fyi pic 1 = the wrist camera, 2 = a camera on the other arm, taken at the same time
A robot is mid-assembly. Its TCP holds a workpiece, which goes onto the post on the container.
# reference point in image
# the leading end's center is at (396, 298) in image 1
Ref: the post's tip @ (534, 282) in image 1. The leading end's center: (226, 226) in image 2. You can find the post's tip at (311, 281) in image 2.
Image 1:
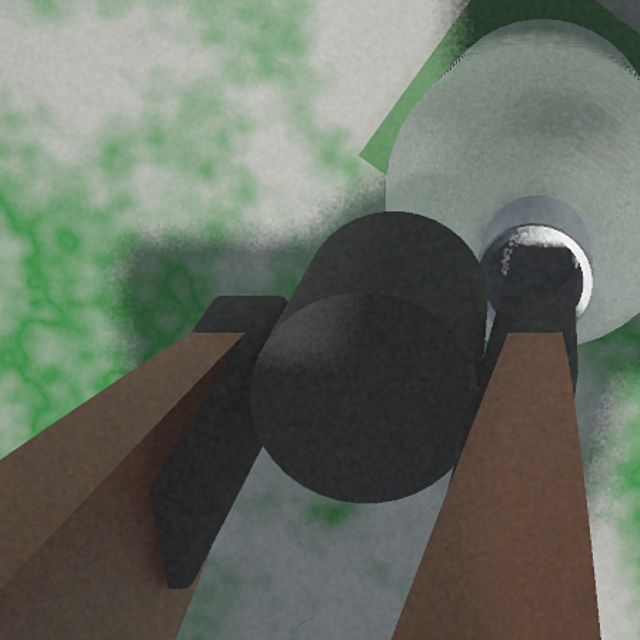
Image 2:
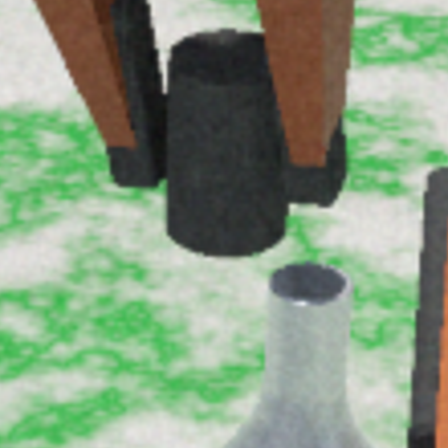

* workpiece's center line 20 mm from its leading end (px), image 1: (377, 361)
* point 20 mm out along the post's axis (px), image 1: (531, 329)
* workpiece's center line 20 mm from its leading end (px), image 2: (230, 115)
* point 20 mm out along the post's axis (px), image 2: (317, 169)
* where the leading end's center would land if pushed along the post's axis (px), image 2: (224, 264)
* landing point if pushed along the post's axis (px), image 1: (403, 283)

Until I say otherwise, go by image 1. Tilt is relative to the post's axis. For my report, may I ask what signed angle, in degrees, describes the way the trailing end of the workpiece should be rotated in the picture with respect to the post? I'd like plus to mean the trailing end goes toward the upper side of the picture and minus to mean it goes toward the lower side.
+3°

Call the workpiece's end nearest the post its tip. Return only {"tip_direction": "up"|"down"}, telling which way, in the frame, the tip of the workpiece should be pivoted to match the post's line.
{"tip_direction": "down"}
